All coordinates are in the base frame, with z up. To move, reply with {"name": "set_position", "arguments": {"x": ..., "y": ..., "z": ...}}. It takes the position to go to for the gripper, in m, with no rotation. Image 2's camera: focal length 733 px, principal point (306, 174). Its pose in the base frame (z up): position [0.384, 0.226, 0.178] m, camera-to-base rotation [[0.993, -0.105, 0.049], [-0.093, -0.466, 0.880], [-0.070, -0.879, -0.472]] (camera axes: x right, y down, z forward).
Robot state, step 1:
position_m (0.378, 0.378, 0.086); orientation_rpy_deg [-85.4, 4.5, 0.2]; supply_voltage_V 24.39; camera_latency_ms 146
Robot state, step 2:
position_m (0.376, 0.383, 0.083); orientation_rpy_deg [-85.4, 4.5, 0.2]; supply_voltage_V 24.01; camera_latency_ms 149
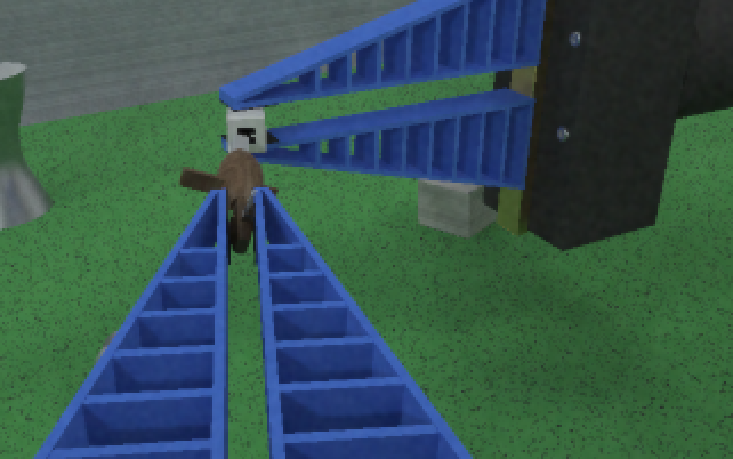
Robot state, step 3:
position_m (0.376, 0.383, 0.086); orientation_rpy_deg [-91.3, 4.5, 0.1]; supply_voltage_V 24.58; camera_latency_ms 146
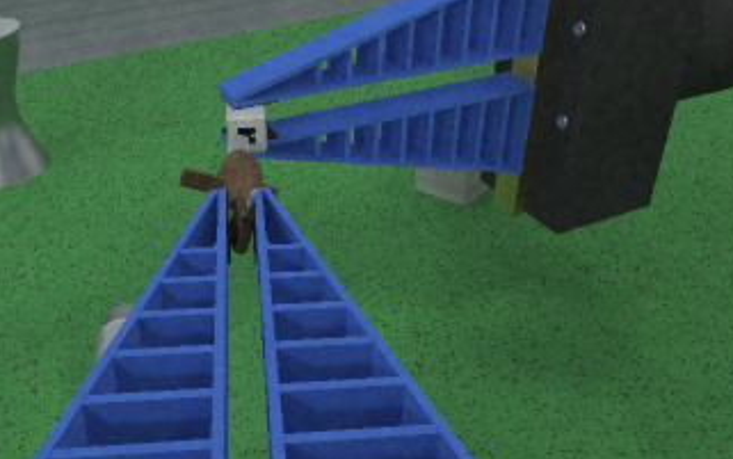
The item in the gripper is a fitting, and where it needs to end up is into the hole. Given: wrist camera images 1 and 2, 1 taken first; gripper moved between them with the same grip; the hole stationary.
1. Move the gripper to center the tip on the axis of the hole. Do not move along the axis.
{"name": "set_position", "arguments": {"x": 0.378, "y": 0.383, "z": 0.087}}

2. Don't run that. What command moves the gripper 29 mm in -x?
{"name": "set_position", "arguments": {"x": 0.347, "y": 0.383, "z": 0.086}}
